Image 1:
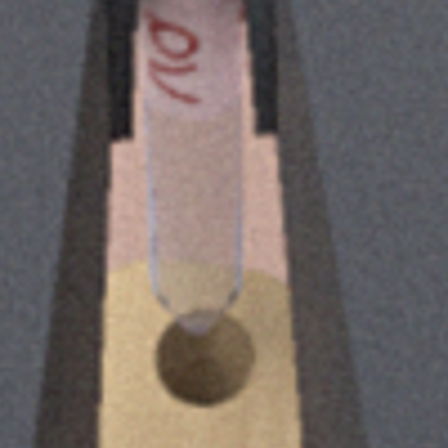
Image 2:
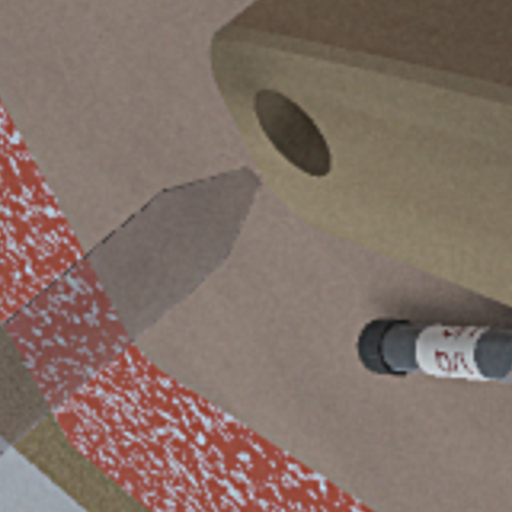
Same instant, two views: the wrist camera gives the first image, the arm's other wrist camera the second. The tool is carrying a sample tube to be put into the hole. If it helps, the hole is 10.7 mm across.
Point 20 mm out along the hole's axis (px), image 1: [202, 243]
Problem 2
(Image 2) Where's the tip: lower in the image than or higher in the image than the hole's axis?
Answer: Lower
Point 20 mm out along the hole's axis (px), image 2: [150, 253]
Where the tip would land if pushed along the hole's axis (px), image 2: [297, 138]
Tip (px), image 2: [251, 177]
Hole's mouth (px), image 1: [204, 356]
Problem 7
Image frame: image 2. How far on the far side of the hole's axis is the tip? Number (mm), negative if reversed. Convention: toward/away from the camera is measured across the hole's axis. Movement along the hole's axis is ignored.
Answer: 0
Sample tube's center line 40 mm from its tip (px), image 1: [192, 71]
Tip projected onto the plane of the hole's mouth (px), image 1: [198, 360]
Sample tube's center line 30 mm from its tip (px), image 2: [27, 367]
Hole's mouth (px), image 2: [292, 133]
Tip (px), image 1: [198, 323]
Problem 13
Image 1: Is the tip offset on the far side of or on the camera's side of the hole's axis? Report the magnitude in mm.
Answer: 0 mm
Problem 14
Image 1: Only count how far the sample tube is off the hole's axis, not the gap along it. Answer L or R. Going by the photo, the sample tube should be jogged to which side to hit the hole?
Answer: R
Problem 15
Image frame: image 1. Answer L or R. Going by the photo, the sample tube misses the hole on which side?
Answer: L
